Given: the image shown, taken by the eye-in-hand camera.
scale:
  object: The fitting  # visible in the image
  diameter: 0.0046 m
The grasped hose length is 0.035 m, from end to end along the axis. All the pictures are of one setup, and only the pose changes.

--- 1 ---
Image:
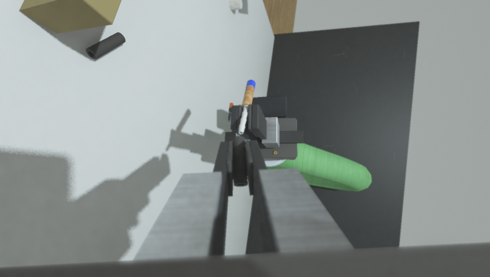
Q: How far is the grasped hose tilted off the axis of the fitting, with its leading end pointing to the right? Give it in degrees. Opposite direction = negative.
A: -13
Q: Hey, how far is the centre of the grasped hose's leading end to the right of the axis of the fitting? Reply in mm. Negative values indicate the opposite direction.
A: -0.7
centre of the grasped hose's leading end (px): (238, 138)
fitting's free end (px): (240, 132)

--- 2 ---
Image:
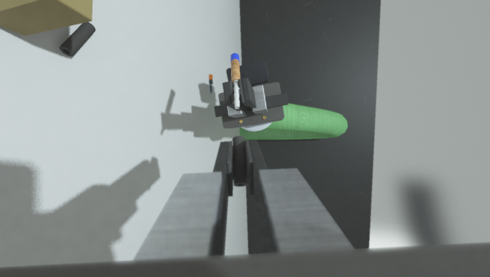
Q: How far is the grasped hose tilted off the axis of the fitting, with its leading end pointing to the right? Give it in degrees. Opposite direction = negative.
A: 0
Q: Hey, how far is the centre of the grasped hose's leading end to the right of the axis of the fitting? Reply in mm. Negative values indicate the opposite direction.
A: 0.0
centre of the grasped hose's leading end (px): (238, 138)
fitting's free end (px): (237, 107)

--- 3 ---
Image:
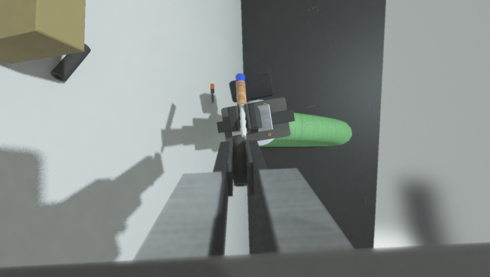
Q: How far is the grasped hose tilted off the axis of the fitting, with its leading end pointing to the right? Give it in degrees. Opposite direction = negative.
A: 0
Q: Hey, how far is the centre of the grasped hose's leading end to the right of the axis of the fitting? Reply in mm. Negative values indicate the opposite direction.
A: -4.1
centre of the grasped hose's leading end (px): (238, 138)
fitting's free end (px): (243, 136)

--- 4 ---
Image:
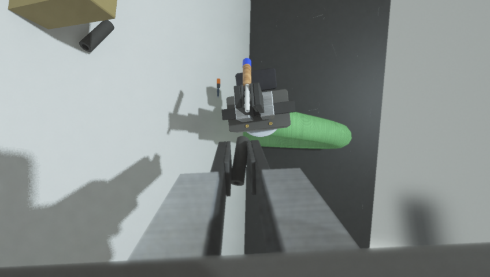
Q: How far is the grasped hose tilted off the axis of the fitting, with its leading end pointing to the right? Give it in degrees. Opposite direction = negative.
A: 6
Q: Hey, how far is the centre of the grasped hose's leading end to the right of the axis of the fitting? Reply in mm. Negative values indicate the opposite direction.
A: -3.4
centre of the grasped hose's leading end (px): (243, 139)
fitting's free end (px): (247, 110)

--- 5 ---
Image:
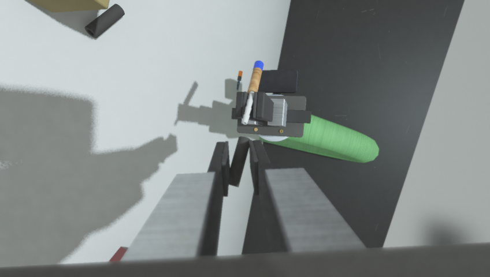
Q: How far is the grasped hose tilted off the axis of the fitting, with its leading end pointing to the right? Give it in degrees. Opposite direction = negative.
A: 2
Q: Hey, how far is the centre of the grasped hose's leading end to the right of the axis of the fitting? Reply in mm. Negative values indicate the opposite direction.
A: 2.8
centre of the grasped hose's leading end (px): (245, 138)
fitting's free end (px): (244, 123)

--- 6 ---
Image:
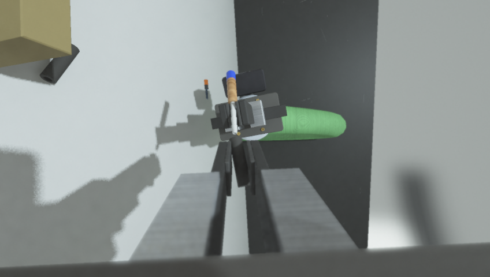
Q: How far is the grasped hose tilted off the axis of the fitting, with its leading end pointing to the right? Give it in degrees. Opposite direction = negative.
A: -7
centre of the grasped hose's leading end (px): (235, 138)
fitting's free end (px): (234, 133)

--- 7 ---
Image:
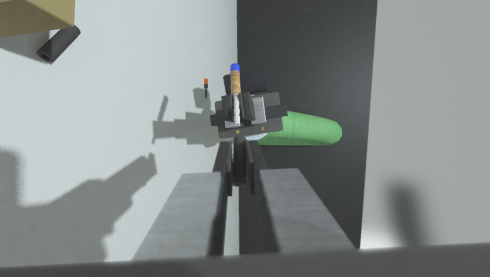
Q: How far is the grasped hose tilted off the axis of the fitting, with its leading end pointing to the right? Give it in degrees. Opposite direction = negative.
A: 3
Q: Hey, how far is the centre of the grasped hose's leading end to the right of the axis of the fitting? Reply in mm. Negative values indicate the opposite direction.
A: 1.6
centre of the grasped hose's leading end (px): (240, 138)
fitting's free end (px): (237, 124)

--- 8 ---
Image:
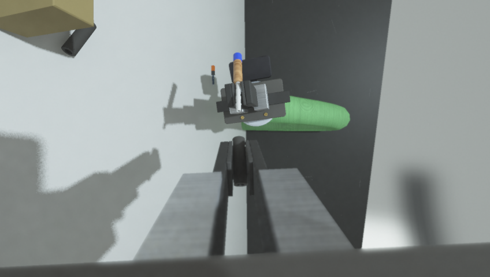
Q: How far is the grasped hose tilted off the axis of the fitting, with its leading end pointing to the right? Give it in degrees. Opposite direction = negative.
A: -1
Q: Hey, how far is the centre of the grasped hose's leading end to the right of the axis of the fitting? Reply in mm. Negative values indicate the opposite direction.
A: -0.4
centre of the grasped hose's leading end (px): (238, 138)
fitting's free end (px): (238, 111)
